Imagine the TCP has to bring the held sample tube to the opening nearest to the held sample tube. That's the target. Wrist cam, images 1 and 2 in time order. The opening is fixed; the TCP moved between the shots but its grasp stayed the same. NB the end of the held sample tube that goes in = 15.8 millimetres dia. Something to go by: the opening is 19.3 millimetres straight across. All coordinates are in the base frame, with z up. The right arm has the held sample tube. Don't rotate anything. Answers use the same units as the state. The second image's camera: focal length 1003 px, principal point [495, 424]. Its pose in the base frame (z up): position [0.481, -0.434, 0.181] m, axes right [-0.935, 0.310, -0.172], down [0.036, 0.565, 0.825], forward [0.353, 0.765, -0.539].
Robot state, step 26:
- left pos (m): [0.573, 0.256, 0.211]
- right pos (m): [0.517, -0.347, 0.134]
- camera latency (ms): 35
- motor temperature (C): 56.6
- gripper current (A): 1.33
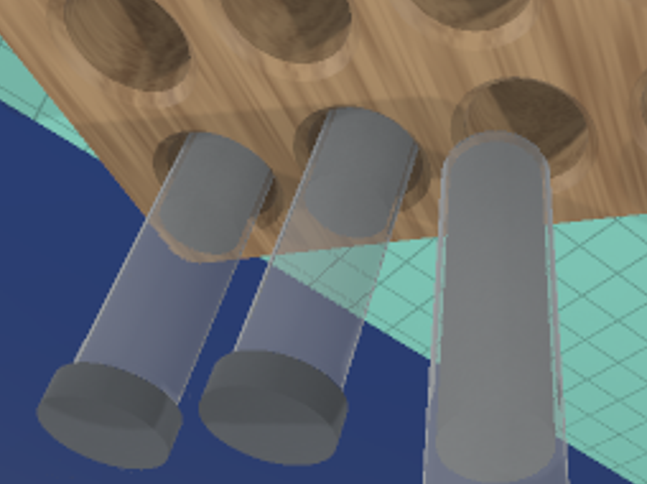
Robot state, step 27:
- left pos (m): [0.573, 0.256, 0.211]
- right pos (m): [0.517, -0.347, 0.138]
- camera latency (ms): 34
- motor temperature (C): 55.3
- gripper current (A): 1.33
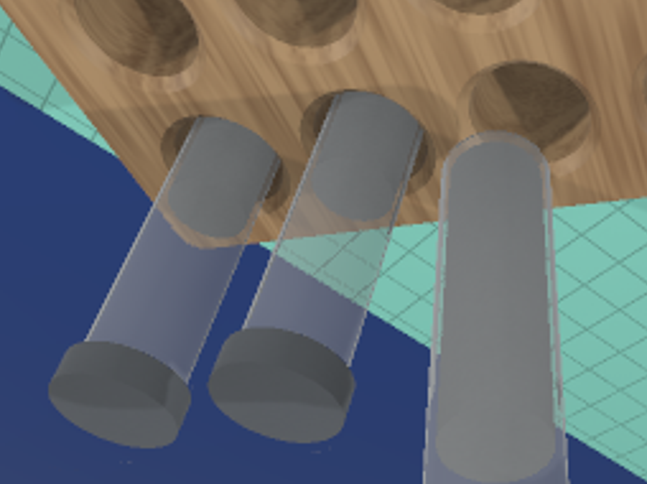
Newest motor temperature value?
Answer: 55.3 C

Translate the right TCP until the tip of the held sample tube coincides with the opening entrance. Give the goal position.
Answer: [0.515, -0.344, 0.124]

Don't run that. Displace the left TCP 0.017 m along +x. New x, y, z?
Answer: [0.590, 0.256, 0.211]
